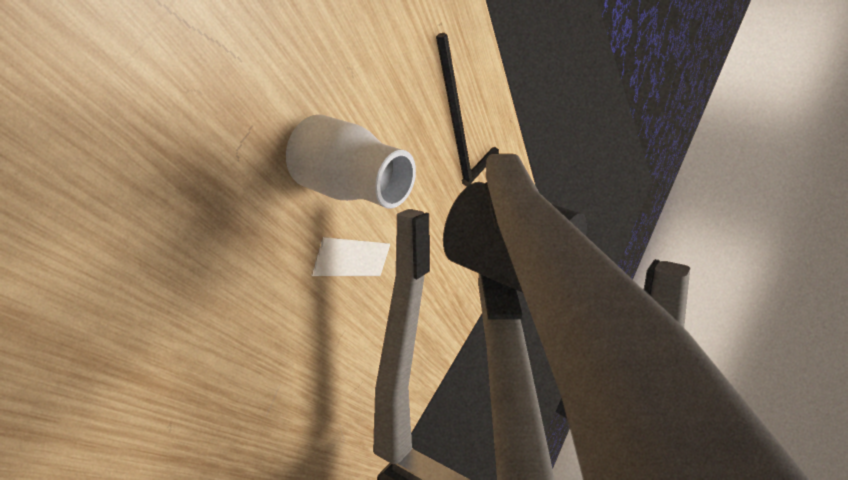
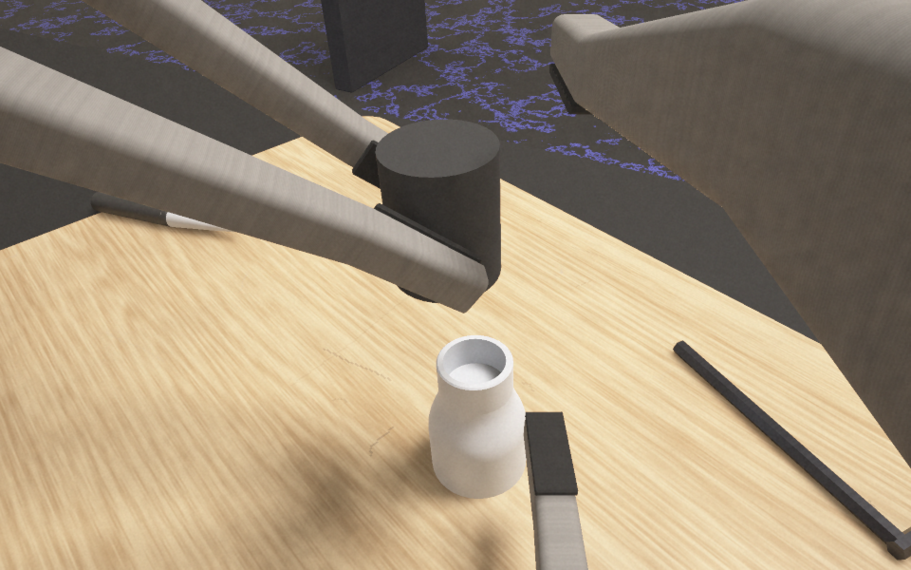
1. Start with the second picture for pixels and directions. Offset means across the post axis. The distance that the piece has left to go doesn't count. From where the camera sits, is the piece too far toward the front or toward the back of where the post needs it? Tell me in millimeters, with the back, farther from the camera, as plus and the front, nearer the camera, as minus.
-3 mm
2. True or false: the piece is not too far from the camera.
True
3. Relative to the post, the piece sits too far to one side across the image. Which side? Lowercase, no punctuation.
left
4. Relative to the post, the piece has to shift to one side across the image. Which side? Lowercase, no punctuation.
right
